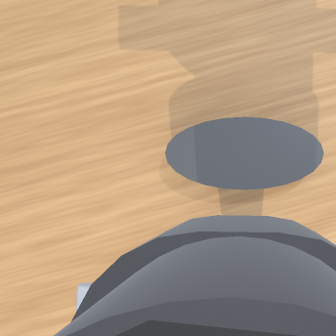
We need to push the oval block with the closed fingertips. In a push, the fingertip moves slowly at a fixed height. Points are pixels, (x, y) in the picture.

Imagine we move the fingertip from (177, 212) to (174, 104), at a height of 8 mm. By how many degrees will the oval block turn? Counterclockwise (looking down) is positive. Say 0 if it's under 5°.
-39
